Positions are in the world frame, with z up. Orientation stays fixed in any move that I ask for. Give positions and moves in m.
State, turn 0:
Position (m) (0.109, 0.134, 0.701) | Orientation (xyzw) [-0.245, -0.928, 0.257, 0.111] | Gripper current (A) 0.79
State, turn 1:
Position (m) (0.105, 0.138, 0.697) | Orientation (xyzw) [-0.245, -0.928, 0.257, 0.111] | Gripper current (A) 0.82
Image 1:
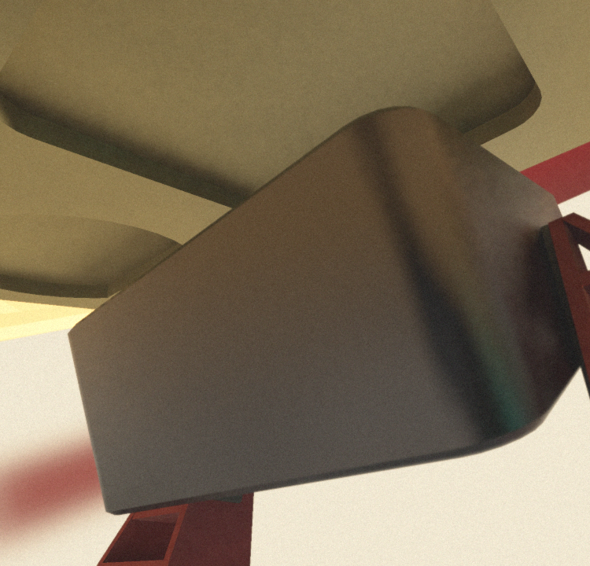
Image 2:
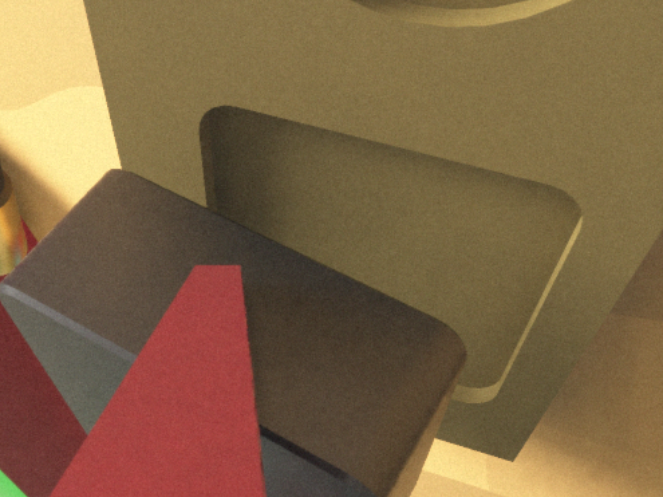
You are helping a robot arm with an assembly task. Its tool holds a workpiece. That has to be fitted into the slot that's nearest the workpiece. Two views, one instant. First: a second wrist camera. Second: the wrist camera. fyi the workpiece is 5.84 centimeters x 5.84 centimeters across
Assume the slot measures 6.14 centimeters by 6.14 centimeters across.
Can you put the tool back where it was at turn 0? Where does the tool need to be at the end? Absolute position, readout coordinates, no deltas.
(0.109, 0.134, 0.701)
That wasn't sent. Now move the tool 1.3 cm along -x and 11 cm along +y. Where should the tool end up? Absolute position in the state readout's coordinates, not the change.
(0.092, 0.248, 0.697)
